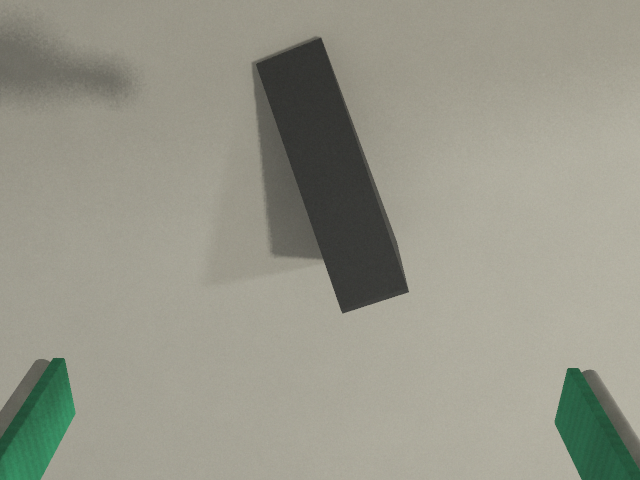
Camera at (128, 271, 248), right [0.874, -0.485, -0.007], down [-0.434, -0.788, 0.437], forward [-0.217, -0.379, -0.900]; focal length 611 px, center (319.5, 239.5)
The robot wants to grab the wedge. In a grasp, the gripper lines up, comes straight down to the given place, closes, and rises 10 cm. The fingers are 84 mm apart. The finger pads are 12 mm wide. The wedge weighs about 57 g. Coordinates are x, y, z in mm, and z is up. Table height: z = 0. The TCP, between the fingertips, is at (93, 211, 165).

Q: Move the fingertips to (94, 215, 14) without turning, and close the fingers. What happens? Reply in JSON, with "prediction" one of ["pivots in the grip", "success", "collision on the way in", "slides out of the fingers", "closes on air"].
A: {"prediction": "slides out of the fingers"}

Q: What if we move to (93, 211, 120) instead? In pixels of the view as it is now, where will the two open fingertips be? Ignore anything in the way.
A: (142, 261) and (493, 268)

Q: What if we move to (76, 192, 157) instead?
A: (80, 458) and (496, 466)

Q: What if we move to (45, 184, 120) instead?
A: (57, 413) and (366, 419)

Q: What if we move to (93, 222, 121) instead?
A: (113, 226) and (476, 233)
